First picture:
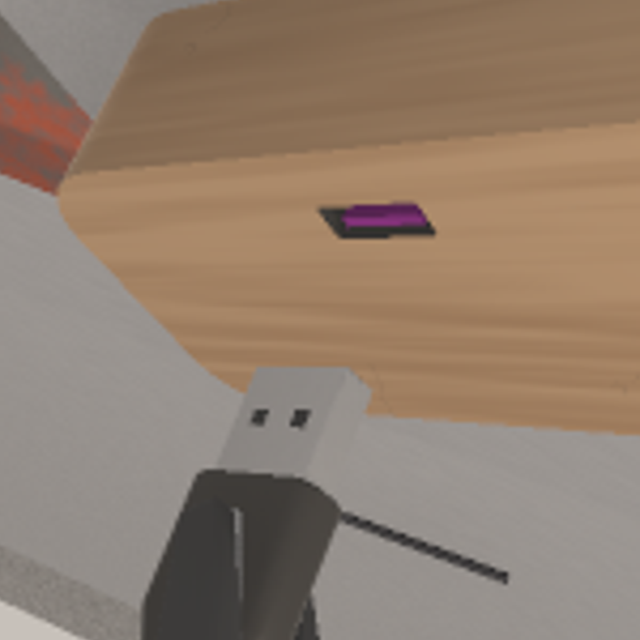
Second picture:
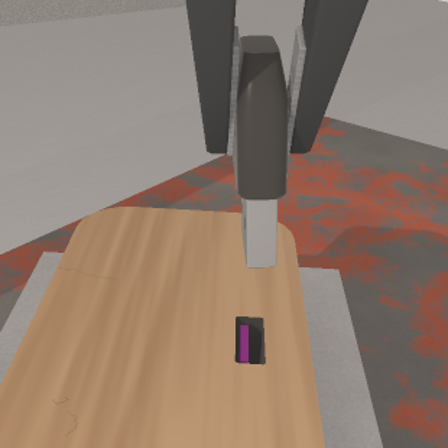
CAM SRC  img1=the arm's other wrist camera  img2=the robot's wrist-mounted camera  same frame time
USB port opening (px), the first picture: x=376, y=221
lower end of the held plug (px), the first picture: x=314, y=377
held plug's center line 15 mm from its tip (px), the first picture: x=257, y=516
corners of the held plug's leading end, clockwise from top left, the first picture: x=256, y=364, x=348, y=365, x=375, y=390, x=282, y=388
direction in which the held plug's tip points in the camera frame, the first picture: [0.37, -0.91, 0.17]
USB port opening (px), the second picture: x=250, y=339
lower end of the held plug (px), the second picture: x=258, y=248
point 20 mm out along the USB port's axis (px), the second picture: x=258, y=235
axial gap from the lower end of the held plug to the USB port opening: 18.5 mm
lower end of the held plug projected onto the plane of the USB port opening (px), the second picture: x=250, y=344
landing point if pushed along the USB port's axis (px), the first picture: x=386, y=221

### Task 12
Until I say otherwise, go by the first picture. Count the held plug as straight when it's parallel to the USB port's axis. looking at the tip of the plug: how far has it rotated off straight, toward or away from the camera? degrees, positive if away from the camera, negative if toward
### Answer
-3°

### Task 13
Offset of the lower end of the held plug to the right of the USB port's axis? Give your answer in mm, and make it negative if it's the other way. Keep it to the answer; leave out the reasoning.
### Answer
1.0

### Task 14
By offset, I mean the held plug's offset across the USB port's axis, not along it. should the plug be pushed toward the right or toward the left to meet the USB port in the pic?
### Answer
toward the left

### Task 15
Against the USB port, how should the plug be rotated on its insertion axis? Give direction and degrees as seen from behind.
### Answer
Clockwise 4°

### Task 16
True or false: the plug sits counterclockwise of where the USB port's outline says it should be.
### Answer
True.

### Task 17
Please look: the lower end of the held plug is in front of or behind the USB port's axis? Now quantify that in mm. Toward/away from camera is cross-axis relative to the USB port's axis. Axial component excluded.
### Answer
in front, 0.9 mm

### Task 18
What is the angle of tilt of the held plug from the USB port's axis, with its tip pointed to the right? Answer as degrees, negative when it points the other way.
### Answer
-3

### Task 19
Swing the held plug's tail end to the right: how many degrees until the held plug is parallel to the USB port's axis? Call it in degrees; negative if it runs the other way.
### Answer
-3
